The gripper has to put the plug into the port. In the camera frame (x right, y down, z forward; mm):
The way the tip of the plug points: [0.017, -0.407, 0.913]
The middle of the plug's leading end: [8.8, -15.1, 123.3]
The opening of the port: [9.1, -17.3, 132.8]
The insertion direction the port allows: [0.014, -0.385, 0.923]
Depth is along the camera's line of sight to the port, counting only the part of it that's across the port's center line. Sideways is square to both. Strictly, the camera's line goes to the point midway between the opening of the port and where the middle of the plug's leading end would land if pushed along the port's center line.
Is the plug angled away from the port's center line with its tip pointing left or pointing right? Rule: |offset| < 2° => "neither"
neither

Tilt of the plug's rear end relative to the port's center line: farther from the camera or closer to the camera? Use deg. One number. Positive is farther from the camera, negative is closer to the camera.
1

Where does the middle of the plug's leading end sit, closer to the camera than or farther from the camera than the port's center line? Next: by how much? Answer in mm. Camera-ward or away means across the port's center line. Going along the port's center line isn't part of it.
closer, 1.6 mm
